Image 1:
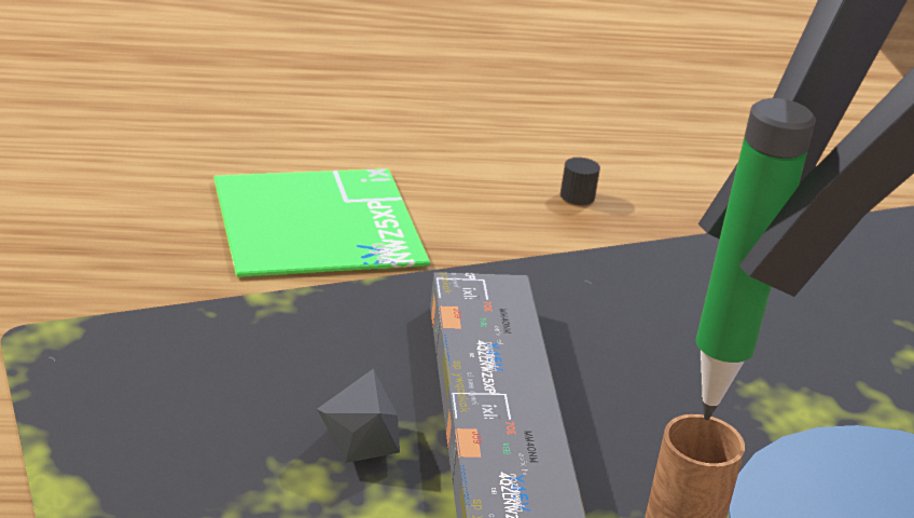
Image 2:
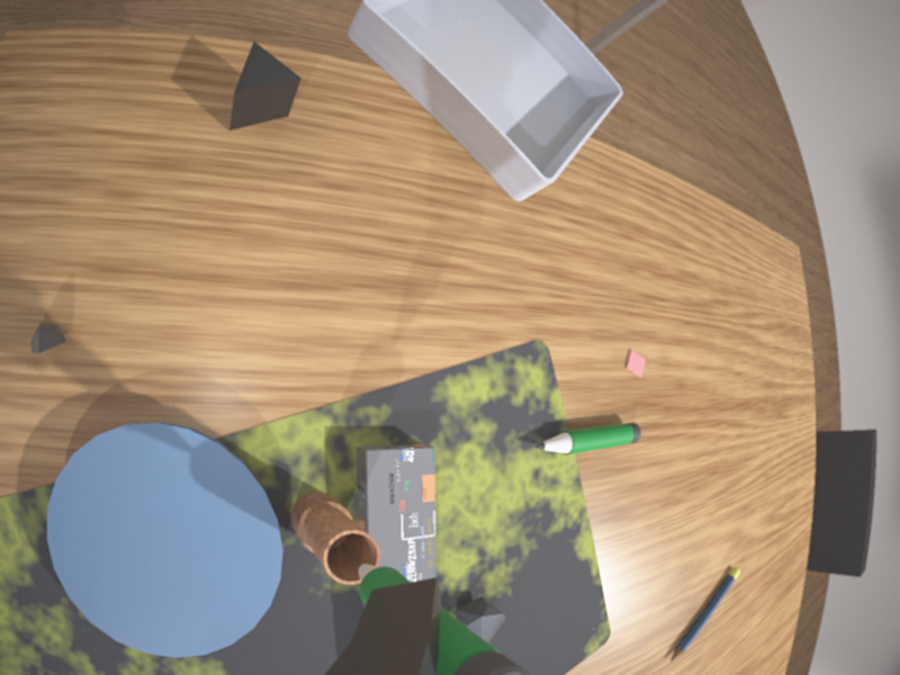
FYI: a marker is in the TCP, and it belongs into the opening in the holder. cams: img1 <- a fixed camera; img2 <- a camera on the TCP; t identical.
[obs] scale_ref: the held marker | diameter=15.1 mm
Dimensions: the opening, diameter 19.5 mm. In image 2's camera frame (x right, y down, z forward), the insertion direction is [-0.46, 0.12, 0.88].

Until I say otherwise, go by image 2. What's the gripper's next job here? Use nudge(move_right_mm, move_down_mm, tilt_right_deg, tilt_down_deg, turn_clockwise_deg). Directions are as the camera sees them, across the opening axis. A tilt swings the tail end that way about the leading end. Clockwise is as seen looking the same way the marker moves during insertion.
nudge(-0.7, -0.3, 0, 0, 0)

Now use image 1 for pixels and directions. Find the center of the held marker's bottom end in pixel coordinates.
[706, 418]

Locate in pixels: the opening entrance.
[704, 439]

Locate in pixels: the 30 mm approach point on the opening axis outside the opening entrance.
[726, 349]

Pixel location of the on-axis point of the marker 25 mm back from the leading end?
[725, 342]

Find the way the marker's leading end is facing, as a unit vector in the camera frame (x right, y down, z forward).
[-0.10, 0.84, 0.53]

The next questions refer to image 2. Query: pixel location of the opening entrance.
[352, 557]

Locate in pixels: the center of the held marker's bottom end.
[359, 564]

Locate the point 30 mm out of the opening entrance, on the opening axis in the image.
[379, 586]

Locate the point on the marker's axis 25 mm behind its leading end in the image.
[383, 589]

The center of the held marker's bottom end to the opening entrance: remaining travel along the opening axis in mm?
7.0 mm

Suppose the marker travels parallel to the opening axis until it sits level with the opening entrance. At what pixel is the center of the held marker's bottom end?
[354, 558]

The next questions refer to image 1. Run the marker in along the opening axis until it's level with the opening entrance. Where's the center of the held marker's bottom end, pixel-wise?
[701, 438]

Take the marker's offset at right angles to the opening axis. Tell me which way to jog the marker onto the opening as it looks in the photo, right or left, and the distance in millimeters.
Right, 0.8 millimeters

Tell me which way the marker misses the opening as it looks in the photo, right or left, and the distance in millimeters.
Left, 0.8 millimeters
